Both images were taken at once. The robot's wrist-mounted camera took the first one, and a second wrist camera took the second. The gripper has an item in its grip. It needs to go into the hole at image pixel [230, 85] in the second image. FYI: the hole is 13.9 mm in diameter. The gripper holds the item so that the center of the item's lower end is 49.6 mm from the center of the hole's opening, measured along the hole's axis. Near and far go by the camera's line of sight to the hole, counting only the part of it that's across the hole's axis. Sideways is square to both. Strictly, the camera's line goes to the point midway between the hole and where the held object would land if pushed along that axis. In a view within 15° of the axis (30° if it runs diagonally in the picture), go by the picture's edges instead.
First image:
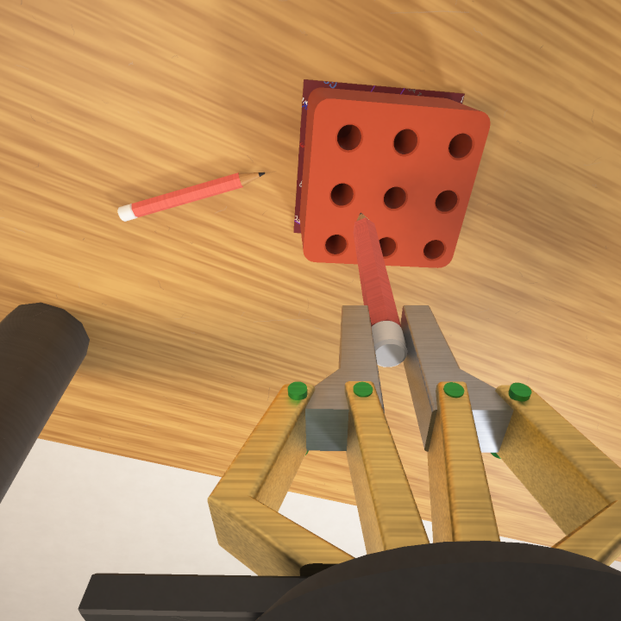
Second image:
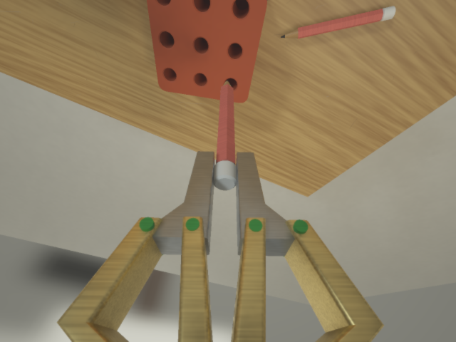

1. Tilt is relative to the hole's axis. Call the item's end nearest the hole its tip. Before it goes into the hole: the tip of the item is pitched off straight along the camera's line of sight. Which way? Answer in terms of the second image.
Away from the lens
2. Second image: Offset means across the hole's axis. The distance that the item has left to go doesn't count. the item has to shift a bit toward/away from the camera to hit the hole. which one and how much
away, 26.3 mm
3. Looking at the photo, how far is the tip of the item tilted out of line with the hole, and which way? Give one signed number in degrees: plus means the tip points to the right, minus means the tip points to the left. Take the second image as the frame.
-5°
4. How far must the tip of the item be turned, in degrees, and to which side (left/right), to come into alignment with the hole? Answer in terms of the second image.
5 degrees, right
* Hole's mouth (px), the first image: (349,137)
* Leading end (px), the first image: (360,213)
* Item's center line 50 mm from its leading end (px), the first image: (370,259)
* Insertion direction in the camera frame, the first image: [-0.06, -0.54, 0.84]
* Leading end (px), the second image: (227,80)
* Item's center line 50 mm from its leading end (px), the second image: (226,113)
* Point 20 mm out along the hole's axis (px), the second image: (229,94)
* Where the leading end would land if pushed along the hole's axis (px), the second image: (231,58)
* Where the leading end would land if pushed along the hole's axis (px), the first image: (347,184)
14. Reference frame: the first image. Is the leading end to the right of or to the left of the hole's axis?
Left
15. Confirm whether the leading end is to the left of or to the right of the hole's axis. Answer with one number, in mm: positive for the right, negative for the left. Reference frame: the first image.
-13.9
